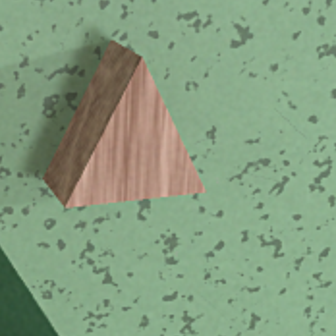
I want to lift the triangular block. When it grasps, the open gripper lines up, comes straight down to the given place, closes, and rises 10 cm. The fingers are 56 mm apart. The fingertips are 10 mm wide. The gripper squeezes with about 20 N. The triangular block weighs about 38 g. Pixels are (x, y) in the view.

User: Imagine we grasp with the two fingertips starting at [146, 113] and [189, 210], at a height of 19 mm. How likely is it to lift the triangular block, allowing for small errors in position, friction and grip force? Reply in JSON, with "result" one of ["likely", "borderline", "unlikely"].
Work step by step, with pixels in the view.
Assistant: Way in: a finger hits the triangular block at [147, 125].
Answer: {"result": "unlikely"}
